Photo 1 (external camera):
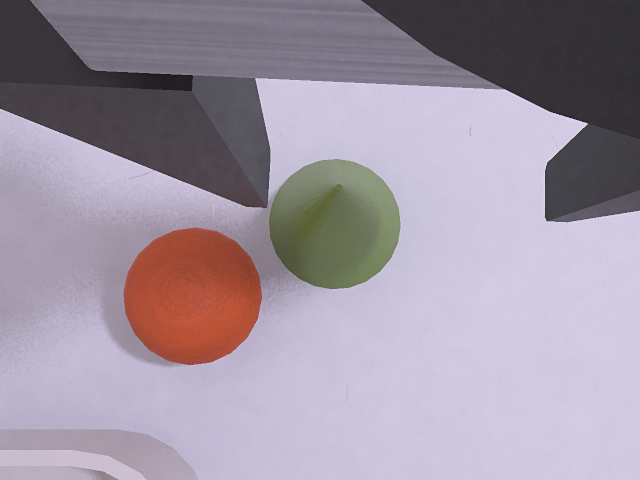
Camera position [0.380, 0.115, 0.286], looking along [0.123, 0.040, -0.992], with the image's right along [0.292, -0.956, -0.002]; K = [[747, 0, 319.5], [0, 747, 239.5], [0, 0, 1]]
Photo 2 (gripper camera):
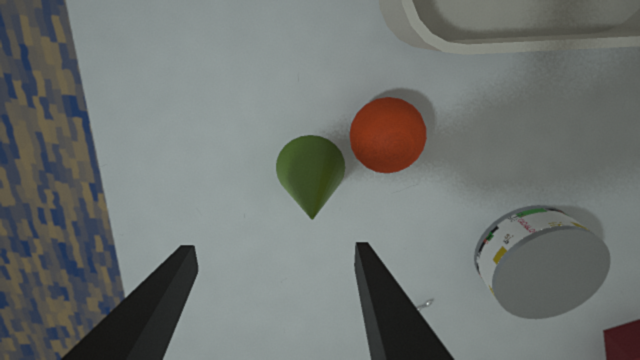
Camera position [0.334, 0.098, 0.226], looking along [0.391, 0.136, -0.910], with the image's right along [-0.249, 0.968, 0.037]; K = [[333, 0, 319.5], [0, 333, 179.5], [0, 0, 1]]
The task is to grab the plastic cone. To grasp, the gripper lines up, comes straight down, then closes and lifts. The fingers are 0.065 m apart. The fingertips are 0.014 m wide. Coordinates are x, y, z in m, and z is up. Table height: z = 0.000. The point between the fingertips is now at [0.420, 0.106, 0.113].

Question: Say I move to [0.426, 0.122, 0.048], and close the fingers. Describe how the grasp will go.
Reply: It's held firmly, and lifts cleanly.
